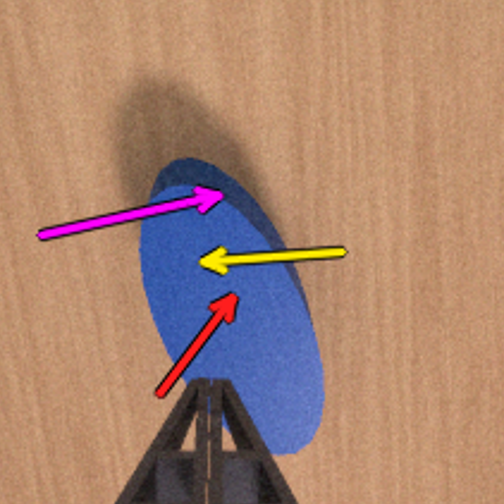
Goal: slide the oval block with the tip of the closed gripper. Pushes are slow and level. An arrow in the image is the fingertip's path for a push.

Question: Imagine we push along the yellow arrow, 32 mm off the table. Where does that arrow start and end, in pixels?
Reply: From (342, 251) to (204, 261)

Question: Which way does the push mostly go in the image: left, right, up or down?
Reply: left

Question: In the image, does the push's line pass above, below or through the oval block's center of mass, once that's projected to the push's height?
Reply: Above it

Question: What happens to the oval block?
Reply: It slides, and turns counterclockwise by about 30° (seen from above).
